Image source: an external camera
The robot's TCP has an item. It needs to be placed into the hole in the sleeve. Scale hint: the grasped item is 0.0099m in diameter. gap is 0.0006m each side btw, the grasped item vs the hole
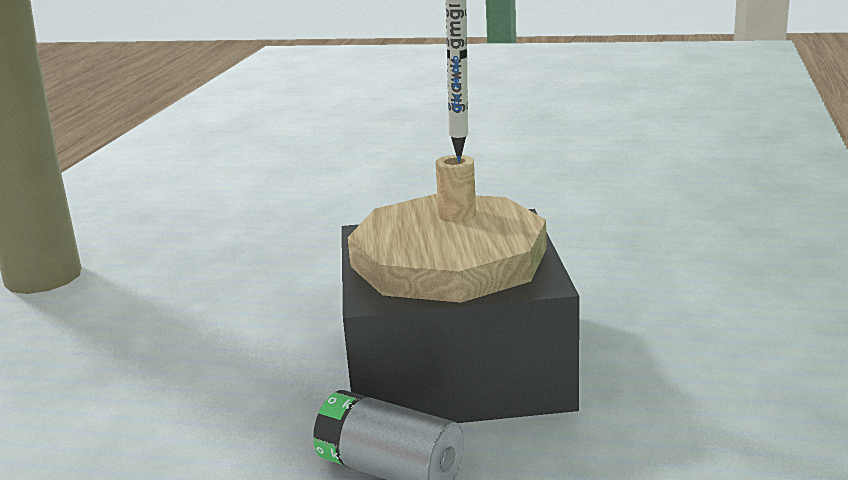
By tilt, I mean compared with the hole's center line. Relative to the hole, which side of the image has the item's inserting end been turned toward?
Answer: Left
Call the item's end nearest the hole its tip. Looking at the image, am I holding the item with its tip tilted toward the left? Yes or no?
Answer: Yes
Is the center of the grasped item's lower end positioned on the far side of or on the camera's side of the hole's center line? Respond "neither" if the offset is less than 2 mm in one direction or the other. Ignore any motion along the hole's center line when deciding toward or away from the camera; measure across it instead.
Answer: camera's side
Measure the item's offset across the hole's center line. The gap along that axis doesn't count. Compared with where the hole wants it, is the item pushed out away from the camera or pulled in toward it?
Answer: Pulled in
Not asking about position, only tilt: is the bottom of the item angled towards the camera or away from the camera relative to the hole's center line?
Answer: away
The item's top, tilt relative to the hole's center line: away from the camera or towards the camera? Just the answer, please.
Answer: towards
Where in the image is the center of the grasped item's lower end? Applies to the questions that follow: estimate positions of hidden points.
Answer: (459, 162)
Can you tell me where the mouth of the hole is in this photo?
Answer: (454, 161)
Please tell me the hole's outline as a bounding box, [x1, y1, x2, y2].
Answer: [443, 157, 465, 164]
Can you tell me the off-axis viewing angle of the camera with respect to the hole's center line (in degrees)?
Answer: 71°
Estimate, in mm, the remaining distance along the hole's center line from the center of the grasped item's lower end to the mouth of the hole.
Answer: 1 mm
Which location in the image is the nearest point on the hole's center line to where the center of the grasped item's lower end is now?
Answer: (454, 159)
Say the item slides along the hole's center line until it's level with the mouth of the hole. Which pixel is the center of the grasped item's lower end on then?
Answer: (459, 163)
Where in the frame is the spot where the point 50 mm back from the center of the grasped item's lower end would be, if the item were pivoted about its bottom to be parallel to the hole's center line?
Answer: (454, 65)
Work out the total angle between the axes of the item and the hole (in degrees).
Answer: 5°
